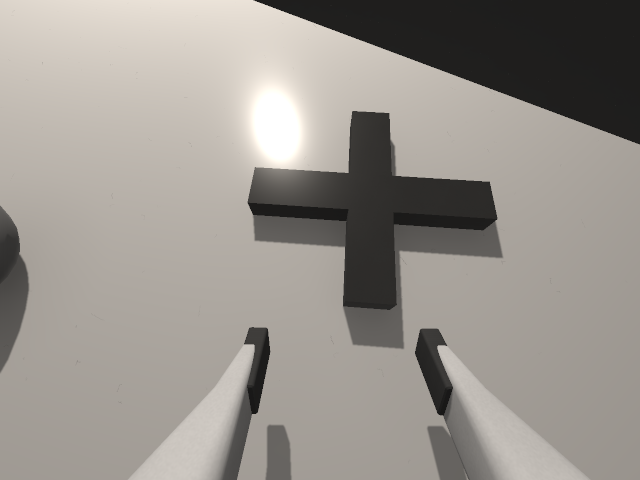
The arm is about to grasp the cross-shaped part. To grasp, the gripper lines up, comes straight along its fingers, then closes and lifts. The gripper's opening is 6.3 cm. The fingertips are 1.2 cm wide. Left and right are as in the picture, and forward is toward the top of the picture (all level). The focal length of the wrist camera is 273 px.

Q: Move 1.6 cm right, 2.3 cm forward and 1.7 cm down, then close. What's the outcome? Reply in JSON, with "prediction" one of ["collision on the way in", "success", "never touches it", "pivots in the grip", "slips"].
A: {"prediction": "success"}

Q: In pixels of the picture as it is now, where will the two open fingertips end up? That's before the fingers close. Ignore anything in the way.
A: (309, 294) and (431, 295)

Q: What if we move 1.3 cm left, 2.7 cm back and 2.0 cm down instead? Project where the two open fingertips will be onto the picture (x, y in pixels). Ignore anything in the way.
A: (243, 405) and (382, 406)
